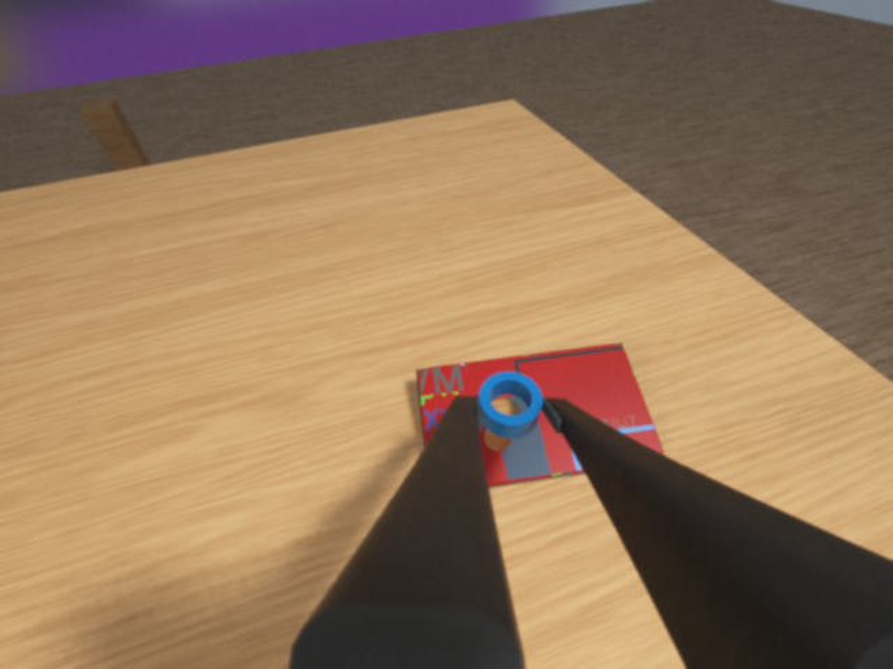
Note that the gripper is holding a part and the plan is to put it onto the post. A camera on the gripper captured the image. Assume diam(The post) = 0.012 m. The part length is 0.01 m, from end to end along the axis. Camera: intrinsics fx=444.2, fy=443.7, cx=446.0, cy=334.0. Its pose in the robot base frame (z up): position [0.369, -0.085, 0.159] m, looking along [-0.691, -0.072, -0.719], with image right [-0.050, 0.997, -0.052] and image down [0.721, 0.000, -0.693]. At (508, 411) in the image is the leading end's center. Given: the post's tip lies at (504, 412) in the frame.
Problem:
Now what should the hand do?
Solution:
Tilt the part's tail end 4° right and 10° closer to the camera, pivoting on its leading end. Shift the part 1.4 mm left. Then slide it straight on.
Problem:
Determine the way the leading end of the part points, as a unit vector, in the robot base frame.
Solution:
[-0.06, -0.03, -1.00]
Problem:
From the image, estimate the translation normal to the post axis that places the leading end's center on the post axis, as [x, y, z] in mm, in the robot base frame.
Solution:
[-1.2, -1.1, 0.3]
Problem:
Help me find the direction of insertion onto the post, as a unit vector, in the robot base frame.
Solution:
[-0.24, -0.04, -0.97]
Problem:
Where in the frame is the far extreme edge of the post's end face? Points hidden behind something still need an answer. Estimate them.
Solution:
(508, 397)
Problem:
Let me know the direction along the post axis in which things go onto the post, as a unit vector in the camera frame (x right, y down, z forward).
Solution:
[0.02, 0.50, 0.86]
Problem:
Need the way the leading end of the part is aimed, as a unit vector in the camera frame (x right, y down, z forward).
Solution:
[0.03, 0.65, 0.76]
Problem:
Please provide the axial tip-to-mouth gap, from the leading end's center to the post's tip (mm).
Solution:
4.1 mm
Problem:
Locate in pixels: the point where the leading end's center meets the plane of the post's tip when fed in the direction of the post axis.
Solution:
(507, 415)
